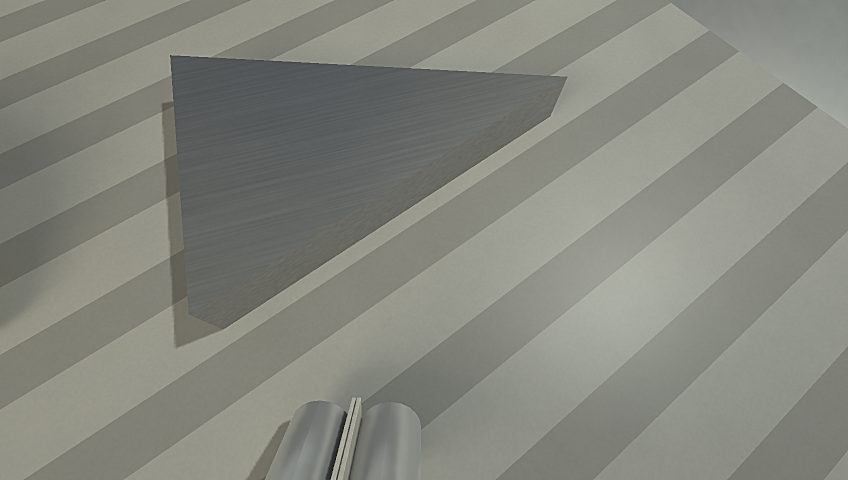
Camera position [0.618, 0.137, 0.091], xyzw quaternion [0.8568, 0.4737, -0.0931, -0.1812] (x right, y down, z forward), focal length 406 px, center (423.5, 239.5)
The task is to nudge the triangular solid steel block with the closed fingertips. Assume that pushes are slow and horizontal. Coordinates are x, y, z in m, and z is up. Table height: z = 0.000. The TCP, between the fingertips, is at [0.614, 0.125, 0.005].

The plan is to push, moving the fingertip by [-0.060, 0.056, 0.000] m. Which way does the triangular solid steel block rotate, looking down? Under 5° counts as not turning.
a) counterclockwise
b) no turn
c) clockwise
a

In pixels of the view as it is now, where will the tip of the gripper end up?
[432, 103]

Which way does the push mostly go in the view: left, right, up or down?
up

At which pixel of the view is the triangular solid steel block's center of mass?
[325, 152]

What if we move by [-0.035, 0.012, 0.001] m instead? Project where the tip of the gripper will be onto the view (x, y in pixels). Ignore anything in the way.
[331, 253]
